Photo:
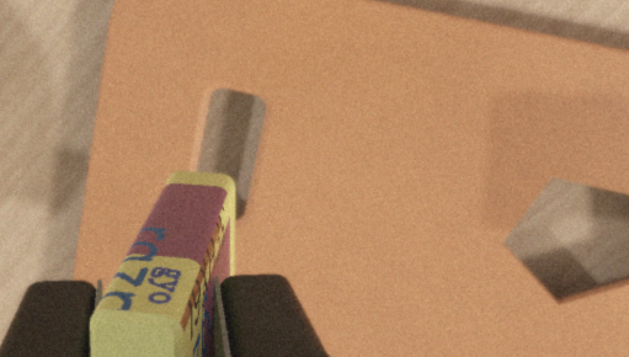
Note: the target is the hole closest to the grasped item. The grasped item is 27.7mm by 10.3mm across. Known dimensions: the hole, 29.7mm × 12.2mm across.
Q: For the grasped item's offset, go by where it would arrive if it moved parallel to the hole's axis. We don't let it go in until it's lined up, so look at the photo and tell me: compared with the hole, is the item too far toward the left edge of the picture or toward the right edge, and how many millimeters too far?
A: Toward the right edge, 3 mm

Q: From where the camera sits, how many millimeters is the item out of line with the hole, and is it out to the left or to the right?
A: 3 mm, to the right

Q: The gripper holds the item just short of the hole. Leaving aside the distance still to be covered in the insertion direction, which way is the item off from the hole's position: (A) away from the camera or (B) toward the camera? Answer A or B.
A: B

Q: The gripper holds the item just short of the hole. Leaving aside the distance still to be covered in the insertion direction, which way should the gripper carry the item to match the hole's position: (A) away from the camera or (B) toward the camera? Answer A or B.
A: A

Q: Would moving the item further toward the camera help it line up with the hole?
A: No

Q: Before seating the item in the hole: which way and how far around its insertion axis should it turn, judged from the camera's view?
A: clockwise 10°
